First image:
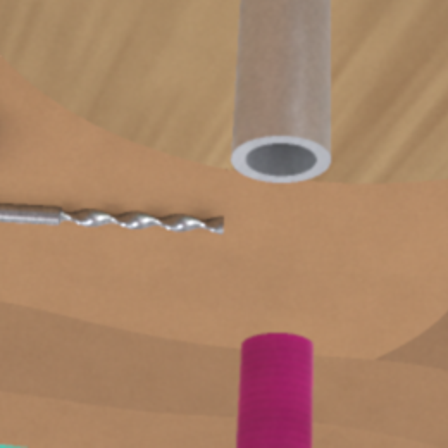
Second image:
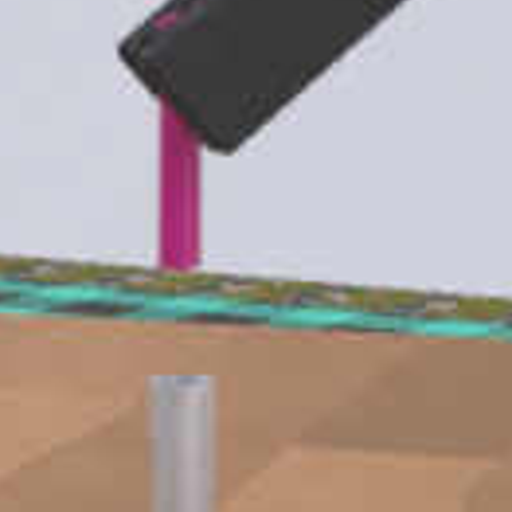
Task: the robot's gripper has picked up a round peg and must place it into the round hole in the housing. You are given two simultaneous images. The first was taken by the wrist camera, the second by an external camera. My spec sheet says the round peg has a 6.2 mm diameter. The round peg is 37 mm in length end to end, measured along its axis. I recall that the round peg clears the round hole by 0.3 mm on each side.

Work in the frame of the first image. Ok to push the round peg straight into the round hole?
Yes. It's lined up and straight, so slide it straight in.
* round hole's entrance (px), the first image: (281, 160)
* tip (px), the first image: (277, 346)
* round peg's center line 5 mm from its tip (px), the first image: (275, 407)
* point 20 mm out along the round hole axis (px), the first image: (274, 380)
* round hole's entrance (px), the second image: (180, 380)
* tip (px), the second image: (179, 266)
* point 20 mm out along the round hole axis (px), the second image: (180, 246)
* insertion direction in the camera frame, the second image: [0.01, 0.99, 0.11]
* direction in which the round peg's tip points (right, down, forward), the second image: [0.00, 0.99, 0.11]
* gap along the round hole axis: 17 mm
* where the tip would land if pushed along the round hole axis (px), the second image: (179, 380)
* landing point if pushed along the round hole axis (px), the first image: (282, 160)

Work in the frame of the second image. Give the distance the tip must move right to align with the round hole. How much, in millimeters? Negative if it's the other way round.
0
